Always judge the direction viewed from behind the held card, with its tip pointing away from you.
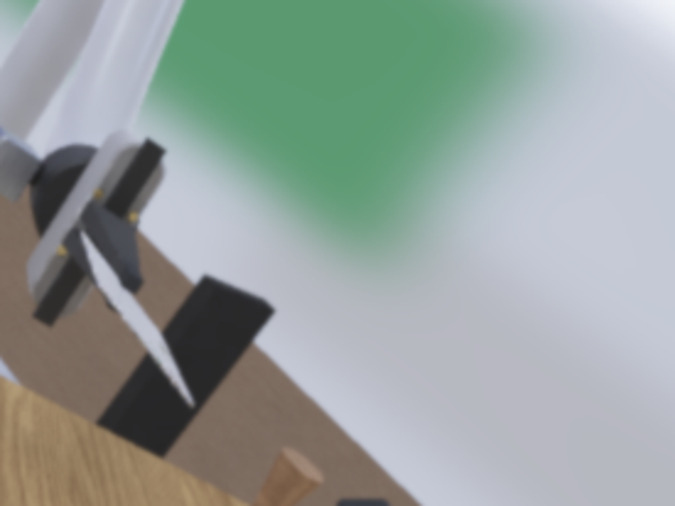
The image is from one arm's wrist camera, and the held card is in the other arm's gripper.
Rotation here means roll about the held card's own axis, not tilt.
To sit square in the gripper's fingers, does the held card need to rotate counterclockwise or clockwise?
Clockwise
